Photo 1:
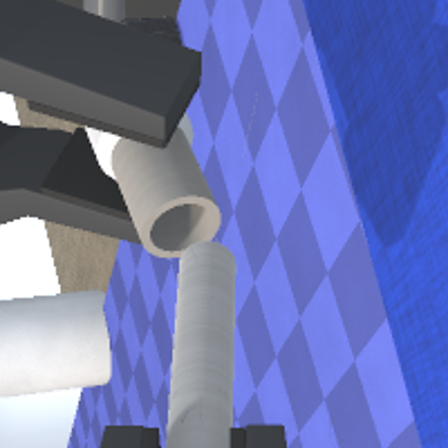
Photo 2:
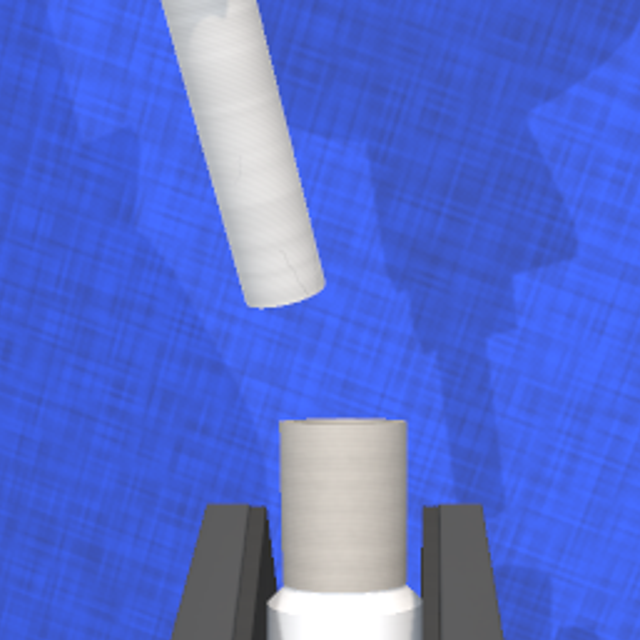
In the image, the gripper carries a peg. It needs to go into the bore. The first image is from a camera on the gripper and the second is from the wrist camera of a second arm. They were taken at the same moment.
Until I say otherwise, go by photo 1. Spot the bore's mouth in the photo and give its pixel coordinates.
[181, 228]
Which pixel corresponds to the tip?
[207, 264]
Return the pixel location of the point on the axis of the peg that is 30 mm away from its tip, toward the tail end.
[200, 423]
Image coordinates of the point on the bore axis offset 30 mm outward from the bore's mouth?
[251, 393]
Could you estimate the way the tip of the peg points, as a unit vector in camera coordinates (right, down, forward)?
[0.00, -0.76, 0.65]
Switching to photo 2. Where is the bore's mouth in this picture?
[343, 421]
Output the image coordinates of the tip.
[285, 292]
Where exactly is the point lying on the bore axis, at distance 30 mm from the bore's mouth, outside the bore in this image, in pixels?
[339, 83]
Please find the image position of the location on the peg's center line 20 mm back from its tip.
[225, 63]
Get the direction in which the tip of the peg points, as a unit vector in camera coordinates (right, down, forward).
[0.20, 0.84, 0.51]
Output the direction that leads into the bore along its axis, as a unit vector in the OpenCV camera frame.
[0.00, 0.98, 0.19]
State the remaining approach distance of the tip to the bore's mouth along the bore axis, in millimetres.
12 mm
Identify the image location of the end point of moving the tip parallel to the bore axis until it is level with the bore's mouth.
[288, 421]
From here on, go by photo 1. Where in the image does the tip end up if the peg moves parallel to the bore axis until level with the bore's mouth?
[180, 201]
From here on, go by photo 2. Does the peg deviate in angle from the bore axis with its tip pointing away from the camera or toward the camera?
away
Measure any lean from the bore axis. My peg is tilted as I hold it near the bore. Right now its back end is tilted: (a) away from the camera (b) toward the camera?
b
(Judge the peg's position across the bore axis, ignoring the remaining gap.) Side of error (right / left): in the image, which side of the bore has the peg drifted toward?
Left
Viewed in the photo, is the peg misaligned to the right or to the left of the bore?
Left
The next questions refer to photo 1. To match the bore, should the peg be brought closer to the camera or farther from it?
Farther
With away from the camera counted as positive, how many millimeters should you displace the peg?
5 mm
